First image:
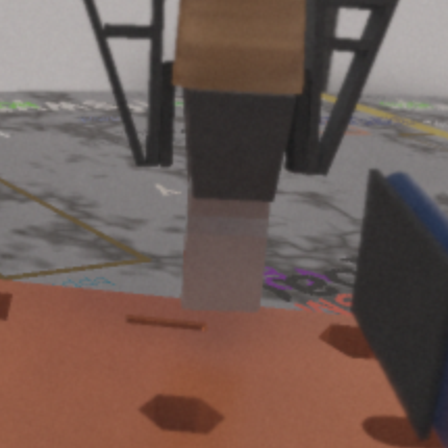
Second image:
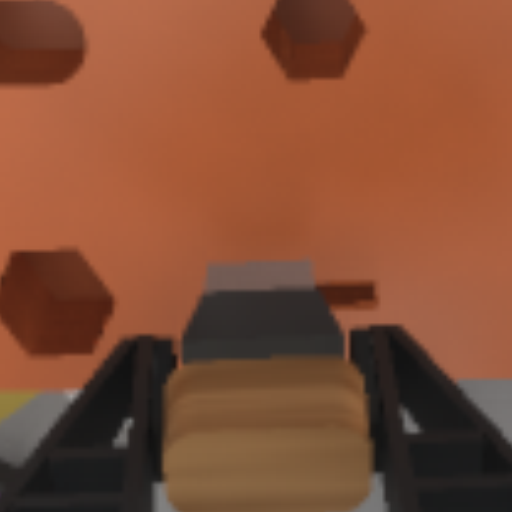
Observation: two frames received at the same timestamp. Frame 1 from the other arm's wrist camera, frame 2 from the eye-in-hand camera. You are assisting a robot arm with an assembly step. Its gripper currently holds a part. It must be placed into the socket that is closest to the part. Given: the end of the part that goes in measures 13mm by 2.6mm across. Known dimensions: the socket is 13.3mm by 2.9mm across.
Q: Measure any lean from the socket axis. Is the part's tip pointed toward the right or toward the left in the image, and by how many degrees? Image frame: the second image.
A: Toward the left, 4°
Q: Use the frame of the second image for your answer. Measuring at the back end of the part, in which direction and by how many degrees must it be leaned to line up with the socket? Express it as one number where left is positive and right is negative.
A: +4°
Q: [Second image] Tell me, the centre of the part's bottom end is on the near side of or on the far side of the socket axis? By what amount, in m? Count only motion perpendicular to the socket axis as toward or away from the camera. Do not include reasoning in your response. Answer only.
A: near side, 0.0050 m
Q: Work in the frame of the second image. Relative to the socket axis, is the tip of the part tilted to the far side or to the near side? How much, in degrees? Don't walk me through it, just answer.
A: far side, 1°
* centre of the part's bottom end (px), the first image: (219, 308)
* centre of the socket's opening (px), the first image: (166, 322)
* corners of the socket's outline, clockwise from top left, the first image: (128, 315), (203, 323), (205, 329), (129, 322)
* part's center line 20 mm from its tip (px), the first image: (229, 191)
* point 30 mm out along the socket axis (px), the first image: (190, 153)
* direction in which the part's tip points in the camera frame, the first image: [-0.03, 0.93, 0.36]
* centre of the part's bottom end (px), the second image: (259, 271)
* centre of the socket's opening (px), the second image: (322, 296)
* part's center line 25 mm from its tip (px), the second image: (263, 353)
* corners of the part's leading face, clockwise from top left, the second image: (208, 263), (308, 259), (309, 278), (210, 282)
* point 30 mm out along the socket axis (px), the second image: (318, 398)
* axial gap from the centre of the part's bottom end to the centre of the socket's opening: 0.0060 m
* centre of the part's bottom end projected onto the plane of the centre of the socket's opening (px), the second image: (261, 254)
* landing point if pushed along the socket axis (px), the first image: (214, 341)
